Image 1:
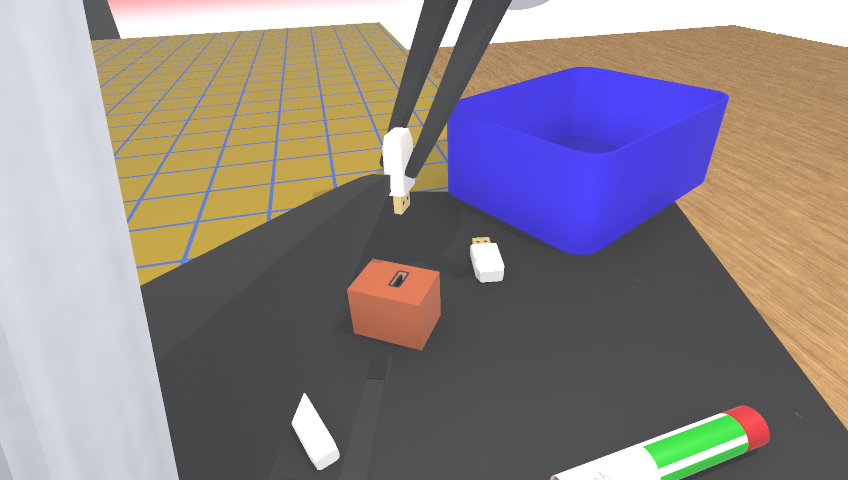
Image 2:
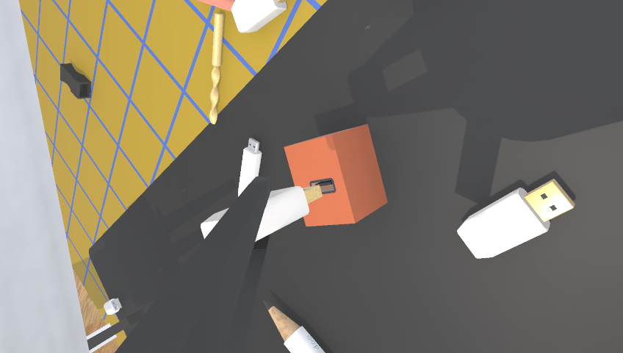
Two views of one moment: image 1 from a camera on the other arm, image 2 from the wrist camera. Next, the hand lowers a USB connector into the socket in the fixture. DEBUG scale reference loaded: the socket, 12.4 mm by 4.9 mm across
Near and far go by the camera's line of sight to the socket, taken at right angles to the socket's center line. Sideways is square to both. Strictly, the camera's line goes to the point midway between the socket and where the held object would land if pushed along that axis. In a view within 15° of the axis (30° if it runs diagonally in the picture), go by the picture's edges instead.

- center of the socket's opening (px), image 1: [398, 278]
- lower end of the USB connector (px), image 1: [402, 209]
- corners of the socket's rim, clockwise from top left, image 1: [399, 271], [407, 273], [398, 286], [389, 284]
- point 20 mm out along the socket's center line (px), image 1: [396, 248]
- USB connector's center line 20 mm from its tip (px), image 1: [399, 175]
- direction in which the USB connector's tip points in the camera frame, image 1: [0.02, 0.85, 0.53]
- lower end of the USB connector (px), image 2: [309, 192]
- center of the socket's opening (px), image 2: [322, 186]
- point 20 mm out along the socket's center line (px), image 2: [294, 199]
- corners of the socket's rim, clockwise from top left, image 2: [311, 183], [331, 180], [334, 190], [313, 193]
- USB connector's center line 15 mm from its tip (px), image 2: [282, 204]
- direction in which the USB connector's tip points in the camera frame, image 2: [0.61, -0.25, 0.75]
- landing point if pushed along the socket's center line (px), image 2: [354, 171]
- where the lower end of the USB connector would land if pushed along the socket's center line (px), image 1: [406, 257]
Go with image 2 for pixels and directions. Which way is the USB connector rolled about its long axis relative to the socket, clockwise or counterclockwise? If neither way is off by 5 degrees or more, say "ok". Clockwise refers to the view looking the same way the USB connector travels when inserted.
ok
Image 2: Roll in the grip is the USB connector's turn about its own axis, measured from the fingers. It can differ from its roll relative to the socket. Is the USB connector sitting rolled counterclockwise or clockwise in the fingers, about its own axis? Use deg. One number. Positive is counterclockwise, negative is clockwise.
23
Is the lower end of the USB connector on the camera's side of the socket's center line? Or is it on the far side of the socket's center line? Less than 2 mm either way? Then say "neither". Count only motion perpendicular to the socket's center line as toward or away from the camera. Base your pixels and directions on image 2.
camera's side
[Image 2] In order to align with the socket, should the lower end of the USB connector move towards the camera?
no
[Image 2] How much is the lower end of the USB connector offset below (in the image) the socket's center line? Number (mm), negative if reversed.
0
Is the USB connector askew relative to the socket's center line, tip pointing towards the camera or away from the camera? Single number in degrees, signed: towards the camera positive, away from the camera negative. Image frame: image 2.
0
